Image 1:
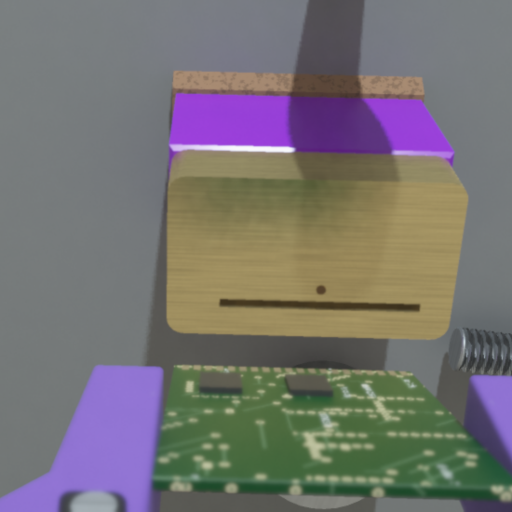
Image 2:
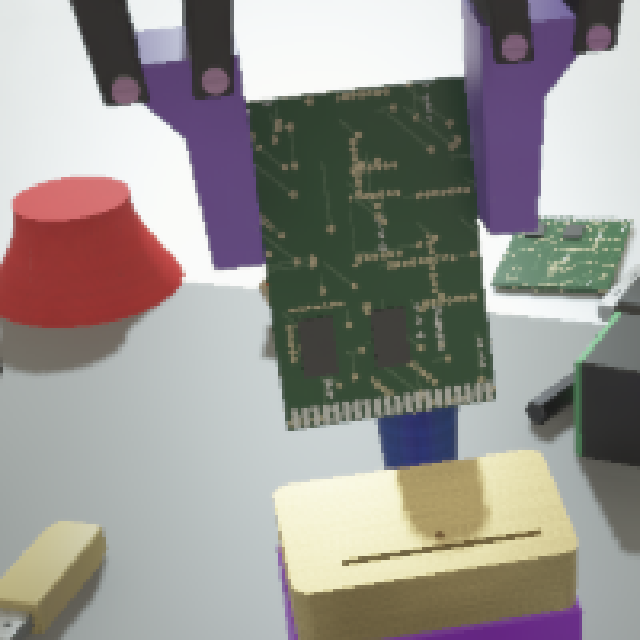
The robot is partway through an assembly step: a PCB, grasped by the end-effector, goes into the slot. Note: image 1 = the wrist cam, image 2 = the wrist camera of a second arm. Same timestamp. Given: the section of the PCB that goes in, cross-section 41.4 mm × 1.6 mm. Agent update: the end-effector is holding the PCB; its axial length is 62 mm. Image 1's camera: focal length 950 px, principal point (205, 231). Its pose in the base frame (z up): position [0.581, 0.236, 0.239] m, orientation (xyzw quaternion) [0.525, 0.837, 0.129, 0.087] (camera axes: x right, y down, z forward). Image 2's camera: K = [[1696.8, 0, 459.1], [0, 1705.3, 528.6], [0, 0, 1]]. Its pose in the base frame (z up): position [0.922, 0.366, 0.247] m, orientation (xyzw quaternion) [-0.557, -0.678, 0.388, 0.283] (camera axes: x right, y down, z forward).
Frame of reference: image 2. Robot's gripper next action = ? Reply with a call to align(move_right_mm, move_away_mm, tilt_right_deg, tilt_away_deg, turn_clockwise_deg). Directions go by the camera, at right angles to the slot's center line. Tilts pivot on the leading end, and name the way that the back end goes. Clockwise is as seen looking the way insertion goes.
align(8.8, -2.9, 4, -21, 0)
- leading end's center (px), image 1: (291, 372)
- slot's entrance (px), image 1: (319, 305)
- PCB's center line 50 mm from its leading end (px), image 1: (324, 457)
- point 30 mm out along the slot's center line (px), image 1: (335, 387)
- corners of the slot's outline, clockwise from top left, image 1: (219, 298), (420, 304), (419, 312), (219, 307)
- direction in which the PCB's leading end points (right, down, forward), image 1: [0.01, -0.06, 1.00]
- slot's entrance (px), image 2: (442, 547)
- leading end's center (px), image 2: (392, 415)
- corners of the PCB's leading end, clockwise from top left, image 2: (287, 429), (494, 399), (495, 400), (288, 431)
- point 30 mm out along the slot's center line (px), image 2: (438, 429)
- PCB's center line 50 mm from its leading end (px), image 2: (361, 154)
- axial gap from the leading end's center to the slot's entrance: 31.8 mm
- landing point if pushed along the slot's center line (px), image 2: (399, 540)
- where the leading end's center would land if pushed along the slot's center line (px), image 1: (281, 286)
